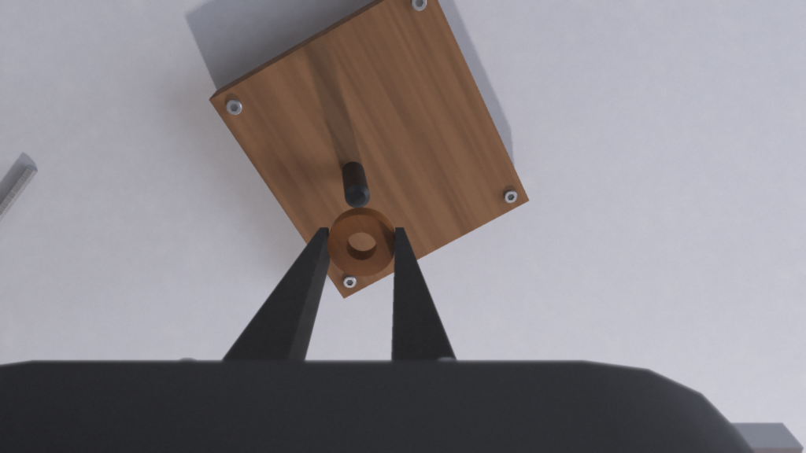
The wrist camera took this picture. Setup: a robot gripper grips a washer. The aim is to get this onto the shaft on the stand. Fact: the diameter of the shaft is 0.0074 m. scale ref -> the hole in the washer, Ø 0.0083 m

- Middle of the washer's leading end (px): (362, 237)
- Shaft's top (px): (357, 198)
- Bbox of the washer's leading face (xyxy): [330, 207, 395, 266]
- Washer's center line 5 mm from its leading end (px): (361, 245)
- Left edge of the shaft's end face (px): (349, 199)
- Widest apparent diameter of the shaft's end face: 16 px
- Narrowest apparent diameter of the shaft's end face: 15 px
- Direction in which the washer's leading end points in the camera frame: [0.00, -0.39, 0.92]
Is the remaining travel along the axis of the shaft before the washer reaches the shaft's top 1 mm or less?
No
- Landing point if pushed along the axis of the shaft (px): (360, 224)
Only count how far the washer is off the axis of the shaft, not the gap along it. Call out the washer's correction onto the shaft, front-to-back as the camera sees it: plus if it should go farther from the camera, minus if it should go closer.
-8.3 mm
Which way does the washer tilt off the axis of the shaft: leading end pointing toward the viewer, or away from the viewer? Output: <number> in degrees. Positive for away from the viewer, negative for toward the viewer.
1
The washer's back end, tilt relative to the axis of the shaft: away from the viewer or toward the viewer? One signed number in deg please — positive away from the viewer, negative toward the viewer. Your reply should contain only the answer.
-1
